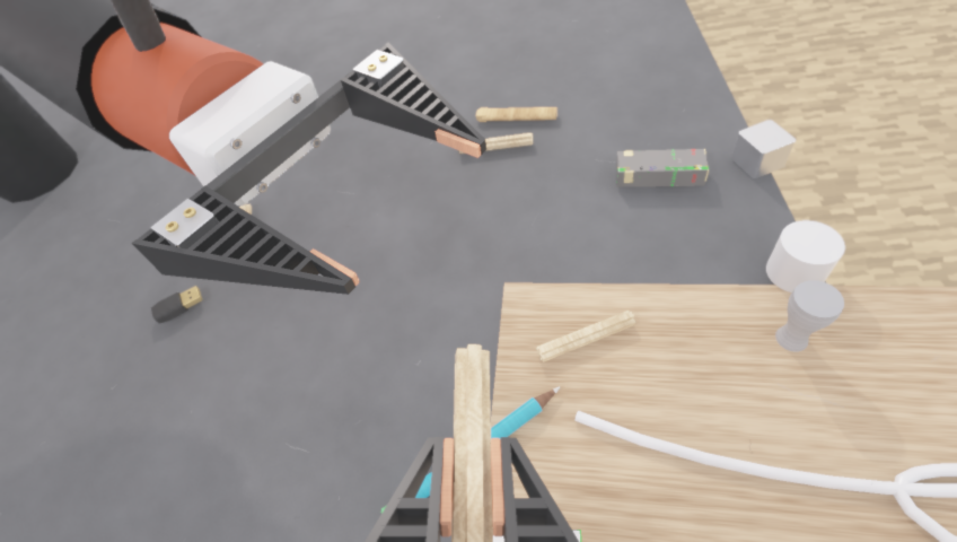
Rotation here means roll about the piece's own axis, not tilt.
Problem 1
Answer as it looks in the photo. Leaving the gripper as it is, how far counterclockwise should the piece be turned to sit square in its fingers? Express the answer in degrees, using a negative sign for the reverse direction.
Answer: 10
